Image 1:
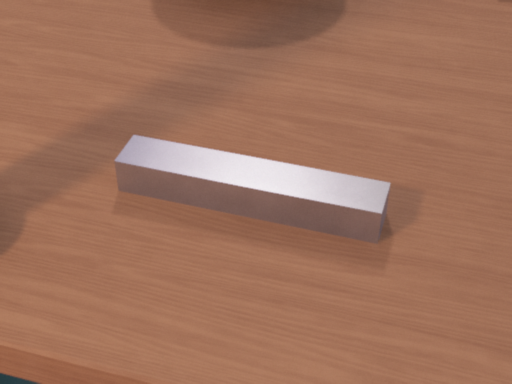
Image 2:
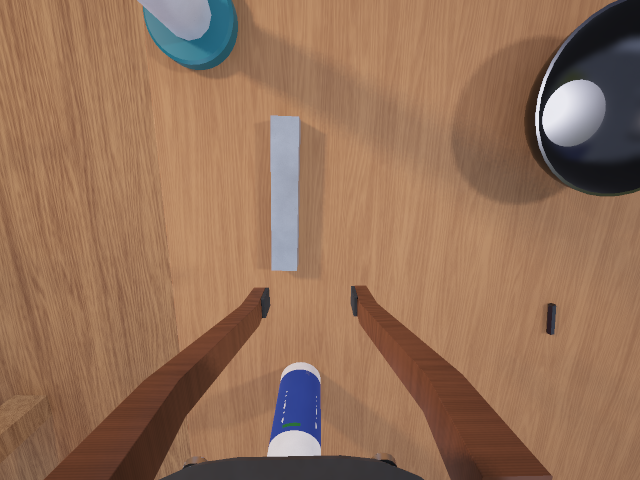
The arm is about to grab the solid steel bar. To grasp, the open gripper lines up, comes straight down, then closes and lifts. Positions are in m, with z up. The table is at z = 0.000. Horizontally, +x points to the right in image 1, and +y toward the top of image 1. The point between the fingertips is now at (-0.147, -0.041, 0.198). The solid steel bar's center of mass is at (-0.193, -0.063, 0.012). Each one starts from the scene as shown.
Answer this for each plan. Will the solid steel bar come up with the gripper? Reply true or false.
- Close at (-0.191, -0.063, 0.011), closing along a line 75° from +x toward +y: true
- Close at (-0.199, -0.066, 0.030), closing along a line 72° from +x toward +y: false
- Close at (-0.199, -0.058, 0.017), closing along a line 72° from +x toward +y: true
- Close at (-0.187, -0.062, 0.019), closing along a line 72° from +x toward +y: true
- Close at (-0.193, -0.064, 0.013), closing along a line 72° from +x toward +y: true
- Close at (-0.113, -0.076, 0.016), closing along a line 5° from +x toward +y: false
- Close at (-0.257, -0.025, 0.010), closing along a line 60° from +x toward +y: false
